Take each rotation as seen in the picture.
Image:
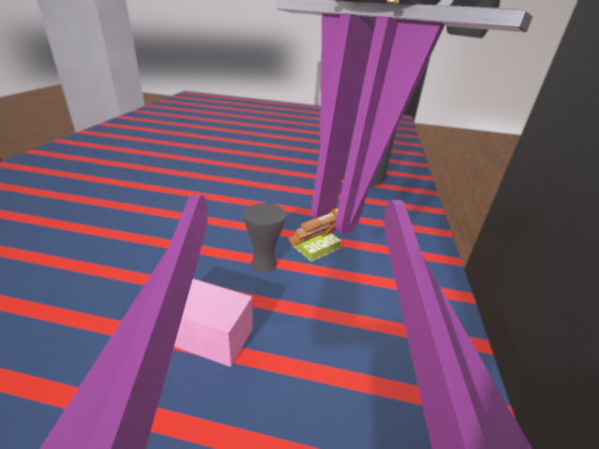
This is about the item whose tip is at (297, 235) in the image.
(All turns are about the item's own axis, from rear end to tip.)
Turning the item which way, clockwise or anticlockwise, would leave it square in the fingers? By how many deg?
30.1° anticlockwise
